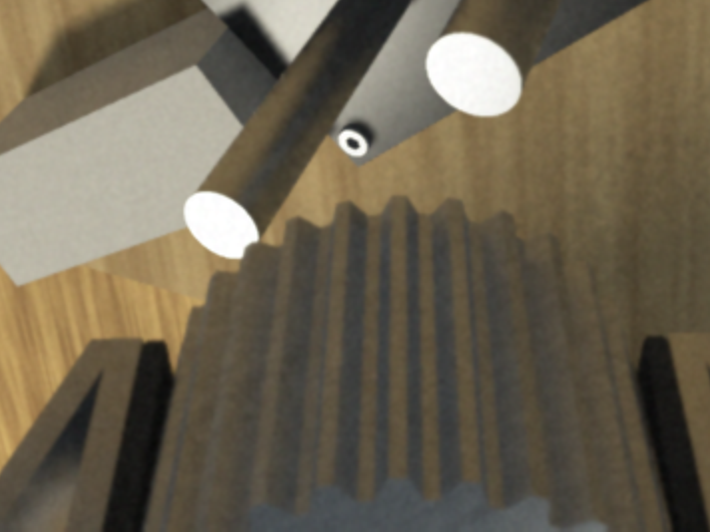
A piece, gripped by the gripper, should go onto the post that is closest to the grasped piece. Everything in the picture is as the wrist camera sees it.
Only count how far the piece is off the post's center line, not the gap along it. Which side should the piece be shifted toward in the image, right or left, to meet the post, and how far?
Left, 6.0 mm
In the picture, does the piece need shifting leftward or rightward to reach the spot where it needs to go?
It needs shifting leftward.
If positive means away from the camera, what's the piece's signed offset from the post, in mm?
-2.0 mm
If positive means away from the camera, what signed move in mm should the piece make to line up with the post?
+2.0 mm
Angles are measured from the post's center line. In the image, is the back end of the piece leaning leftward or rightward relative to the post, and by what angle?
Rightward, 20°
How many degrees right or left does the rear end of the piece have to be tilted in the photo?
20° left.
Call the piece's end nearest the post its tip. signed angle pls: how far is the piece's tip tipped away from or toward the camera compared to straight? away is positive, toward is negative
+10°
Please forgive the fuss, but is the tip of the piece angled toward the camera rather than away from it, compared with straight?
No
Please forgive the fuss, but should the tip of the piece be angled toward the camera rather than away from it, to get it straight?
Yes
